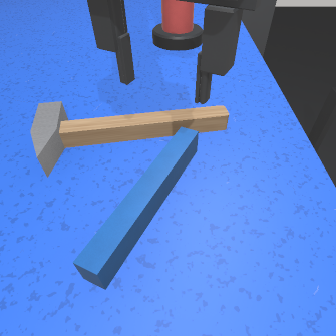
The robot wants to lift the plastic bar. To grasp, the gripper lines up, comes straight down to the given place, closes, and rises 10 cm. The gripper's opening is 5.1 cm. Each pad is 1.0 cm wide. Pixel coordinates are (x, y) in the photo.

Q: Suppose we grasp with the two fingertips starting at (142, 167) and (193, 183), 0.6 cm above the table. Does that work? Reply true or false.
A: true
